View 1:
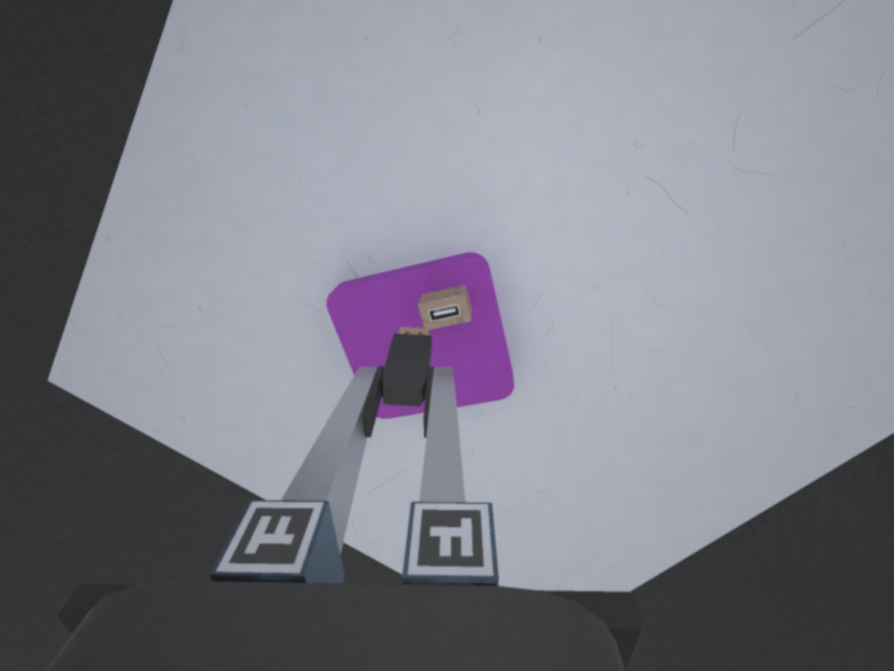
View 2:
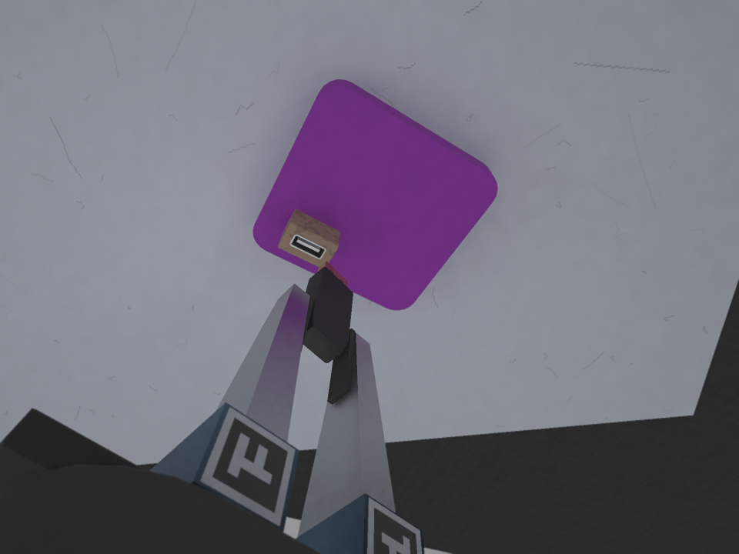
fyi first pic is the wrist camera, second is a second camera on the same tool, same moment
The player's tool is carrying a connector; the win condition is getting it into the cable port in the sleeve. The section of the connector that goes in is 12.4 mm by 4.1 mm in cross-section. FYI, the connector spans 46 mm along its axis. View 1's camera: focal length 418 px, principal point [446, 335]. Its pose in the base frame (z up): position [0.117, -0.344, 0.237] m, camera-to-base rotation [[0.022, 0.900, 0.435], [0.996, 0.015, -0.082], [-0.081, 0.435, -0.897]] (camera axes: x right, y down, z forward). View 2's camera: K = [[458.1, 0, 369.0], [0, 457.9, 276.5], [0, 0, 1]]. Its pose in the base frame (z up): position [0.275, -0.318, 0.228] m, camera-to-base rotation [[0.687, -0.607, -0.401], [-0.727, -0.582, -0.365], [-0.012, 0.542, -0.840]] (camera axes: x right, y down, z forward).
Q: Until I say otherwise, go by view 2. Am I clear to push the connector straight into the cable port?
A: Not yet. Tilt the connector's back end 4° away from the viewer, pivoting on its tip. Roll it 18° anticlockwise, as seen from its back end. Move the connector 12.2 mm to the left and 2.7 mm toward the viewer. Then guide it straight in.
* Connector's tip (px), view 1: [414, 331]
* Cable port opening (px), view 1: [444, 313]
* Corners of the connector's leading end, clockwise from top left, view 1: [400, 326], [429, 328], [429, 336], [400, 335]
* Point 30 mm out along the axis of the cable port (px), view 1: [437, 343]
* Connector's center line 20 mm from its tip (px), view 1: [410, 355]
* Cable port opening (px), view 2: [308, 246]
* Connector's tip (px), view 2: [333, 273]
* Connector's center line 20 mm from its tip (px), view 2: [328, 300]
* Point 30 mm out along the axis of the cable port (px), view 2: [297, 287]
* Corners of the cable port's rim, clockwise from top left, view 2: [295, 235], [325, 249], [319, 258], [290, 244]
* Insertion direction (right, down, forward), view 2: [0.01, -0.54, 0.84]
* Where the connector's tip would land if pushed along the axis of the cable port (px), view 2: [336, 258]
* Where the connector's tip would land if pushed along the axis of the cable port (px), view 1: [418, 320]

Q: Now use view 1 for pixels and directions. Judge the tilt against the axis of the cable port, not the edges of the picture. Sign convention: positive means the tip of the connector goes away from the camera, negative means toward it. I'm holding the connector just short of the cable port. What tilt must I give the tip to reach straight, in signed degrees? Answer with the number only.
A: 2
